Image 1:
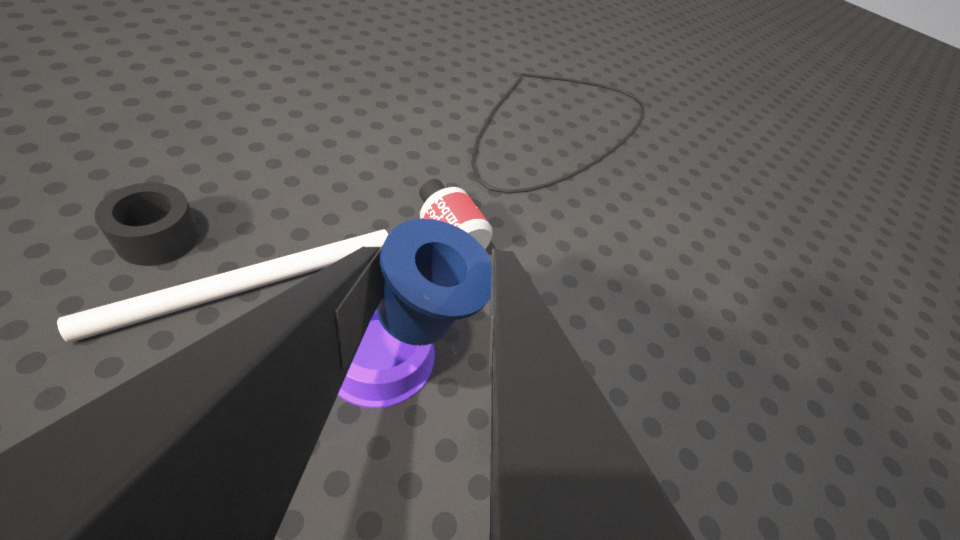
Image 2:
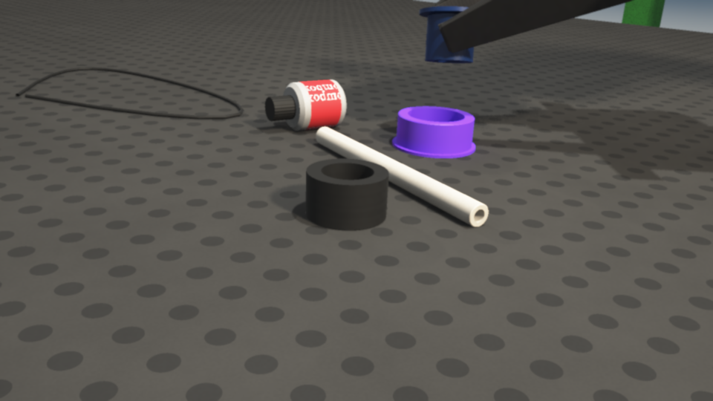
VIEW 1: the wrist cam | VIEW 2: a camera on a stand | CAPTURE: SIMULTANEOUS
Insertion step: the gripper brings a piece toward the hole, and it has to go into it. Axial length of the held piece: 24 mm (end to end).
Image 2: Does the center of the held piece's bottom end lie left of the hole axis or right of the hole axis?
right
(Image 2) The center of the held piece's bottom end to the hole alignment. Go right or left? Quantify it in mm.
left, 3.8 mm
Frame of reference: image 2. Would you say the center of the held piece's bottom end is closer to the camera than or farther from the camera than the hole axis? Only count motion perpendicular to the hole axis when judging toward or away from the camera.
farther
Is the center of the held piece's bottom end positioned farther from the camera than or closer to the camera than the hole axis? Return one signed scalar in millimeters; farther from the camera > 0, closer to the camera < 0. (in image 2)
11.7
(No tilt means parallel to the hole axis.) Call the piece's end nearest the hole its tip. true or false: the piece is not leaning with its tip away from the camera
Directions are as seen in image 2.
true
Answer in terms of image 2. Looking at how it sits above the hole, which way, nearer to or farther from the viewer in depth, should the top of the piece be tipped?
Toward the viewer
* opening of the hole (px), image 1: [379, 333]
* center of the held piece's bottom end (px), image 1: [414, 310]
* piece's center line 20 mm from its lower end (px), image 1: [436, 273]
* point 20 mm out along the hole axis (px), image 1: [380, 301]
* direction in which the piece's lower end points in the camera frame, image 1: [-0.40, 0.58, 0.71]
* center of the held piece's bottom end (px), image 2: [448, 61]
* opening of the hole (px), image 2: [436, 114]
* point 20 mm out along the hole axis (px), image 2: [439, 74]
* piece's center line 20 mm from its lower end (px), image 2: [451, 20]
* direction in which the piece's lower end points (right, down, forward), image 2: [-0.04, 0.99, 0.14]
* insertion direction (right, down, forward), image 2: [-0.04, 0.93, 0.36]
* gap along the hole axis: 24.9 mm
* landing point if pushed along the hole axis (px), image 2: [444, 110]
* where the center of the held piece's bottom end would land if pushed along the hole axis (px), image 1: [409, 349]
